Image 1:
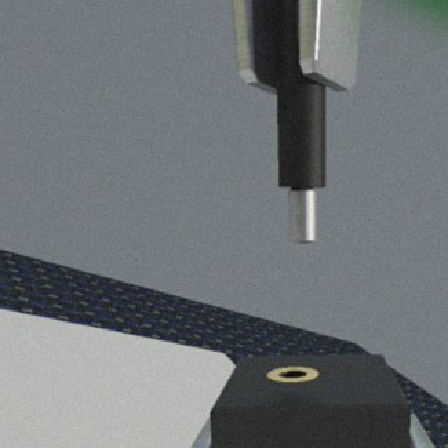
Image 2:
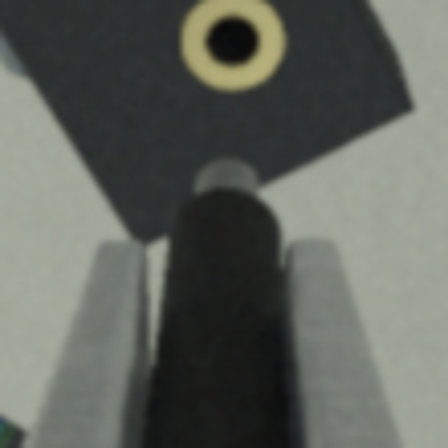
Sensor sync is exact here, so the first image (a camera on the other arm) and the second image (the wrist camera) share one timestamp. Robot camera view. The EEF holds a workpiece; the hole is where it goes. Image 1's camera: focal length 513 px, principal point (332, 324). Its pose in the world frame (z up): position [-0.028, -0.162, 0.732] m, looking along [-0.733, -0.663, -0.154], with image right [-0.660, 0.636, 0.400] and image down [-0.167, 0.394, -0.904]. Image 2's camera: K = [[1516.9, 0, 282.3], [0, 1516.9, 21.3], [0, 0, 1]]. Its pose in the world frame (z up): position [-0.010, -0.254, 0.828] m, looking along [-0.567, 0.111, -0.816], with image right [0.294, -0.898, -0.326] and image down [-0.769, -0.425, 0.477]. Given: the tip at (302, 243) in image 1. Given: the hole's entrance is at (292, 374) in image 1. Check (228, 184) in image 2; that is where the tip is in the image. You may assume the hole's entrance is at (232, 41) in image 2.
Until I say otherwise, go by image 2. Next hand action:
Shift the workpiece 4 mm nearer to the camera. Then push it straight in.
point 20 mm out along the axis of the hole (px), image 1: (290, 276)
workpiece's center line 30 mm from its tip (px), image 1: (301, 83)
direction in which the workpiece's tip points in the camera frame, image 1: [0.00, 0.98, 0.21]
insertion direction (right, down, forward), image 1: [0.01, 0.98, 0.19]
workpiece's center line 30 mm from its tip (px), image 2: (220, 361)
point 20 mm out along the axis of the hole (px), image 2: (233, 112)
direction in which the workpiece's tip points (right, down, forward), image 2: [-0.02, -0.30, 0.95]
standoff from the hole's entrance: 26 mm
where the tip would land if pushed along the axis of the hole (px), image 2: (228, 80)
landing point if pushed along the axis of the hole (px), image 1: (305, 369)
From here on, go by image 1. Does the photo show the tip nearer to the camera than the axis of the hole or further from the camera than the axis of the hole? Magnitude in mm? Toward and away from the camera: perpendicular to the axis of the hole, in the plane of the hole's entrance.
further, 3 mm
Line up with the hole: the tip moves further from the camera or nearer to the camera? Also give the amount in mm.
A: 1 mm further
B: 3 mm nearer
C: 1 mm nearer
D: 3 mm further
B
